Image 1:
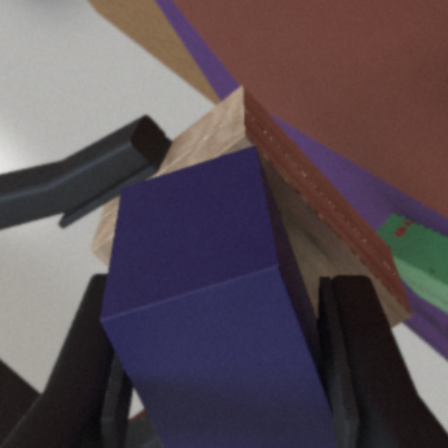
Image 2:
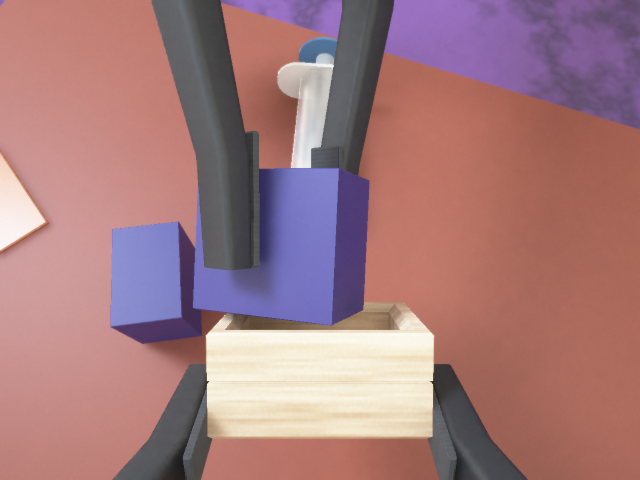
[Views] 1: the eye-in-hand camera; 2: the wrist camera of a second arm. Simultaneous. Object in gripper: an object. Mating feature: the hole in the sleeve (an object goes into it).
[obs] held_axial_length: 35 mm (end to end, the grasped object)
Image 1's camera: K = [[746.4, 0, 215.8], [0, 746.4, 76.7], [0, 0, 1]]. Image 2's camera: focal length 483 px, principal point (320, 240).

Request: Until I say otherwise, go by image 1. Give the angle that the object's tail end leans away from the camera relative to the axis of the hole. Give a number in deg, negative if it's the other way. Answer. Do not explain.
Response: 1
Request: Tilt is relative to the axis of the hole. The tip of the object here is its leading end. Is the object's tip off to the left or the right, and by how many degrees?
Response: The left, 3°
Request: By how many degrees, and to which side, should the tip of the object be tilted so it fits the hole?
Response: 3° to the right
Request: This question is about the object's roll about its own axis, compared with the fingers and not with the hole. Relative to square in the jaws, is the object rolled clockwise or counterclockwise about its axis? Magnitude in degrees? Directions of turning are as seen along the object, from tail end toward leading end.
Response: counterclockwise, 18 degrees
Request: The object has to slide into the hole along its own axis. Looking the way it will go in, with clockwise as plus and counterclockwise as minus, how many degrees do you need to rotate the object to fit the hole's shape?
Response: -22°
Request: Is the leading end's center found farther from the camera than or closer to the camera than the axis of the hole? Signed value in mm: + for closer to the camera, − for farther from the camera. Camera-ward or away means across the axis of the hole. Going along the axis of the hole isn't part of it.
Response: 8.2
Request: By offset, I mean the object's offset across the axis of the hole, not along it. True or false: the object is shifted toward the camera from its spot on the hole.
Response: True
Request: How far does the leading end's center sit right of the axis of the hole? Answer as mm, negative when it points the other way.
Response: -5.7
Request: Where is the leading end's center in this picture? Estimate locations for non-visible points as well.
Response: (221, 251)
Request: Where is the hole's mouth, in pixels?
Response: (253, 284)
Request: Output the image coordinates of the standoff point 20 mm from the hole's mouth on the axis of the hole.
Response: (257, 360)
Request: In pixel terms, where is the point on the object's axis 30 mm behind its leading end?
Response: (231, 371)
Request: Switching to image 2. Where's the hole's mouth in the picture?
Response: (320, 315)
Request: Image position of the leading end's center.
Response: (281, 309)
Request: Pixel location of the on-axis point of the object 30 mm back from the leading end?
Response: (286, 193)
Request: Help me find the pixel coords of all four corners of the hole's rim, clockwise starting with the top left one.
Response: (251, 305), (388, 305), (404, 327), (235, 327)
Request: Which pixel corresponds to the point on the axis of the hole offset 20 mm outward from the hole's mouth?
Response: (320, 237)
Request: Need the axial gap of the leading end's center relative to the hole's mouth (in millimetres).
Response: 1.3 mm
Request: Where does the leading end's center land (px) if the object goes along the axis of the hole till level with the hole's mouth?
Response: (281, 314)
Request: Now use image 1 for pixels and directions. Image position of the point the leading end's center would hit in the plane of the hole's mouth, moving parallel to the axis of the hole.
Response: (221, 247)
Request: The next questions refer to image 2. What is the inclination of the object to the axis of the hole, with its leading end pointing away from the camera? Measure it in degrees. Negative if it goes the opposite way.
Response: -2
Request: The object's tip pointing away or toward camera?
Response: toward
